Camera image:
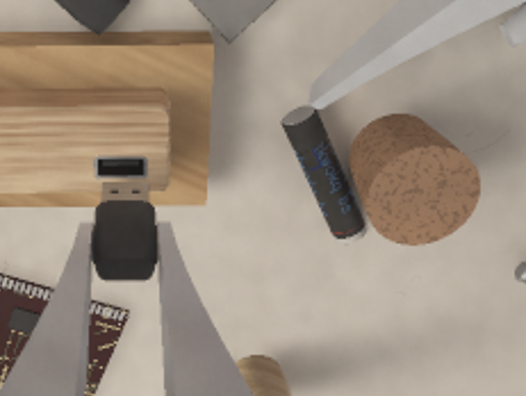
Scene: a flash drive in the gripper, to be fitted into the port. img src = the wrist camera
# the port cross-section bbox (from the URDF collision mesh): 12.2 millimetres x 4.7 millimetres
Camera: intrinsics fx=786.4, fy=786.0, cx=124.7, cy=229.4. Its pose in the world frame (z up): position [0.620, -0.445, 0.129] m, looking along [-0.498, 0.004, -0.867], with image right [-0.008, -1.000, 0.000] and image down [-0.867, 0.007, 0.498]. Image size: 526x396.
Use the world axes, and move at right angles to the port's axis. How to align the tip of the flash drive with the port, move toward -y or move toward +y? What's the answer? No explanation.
+y
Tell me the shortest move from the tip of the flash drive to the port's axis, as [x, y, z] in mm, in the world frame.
[3.4, 1.1, 0.0]
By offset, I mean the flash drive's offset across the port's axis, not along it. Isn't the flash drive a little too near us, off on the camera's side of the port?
No
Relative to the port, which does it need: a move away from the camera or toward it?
toward
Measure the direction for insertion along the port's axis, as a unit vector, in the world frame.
[0.00, 0.00, -1.00]
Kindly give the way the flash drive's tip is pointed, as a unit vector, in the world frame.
[0.01, 0.00, -1.00]
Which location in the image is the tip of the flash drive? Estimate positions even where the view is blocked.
(125, 189)
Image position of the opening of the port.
(120, 167)
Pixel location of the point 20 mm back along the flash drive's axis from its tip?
(125, 228)
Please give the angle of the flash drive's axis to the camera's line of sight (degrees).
28
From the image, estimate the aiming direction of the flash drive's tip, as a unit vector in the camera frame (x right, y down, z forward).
[0.00, -0.51, 0.86]
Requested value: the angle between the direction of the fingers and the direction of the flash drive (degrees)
1
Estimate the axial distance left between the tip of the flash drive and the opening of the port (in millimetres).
6.0
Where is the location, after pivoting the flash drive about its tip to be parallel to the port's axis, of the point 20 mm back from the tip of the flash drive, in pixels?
(125, 227)
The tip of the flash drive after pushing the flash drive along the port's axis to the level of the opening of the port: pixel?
(125, 179)
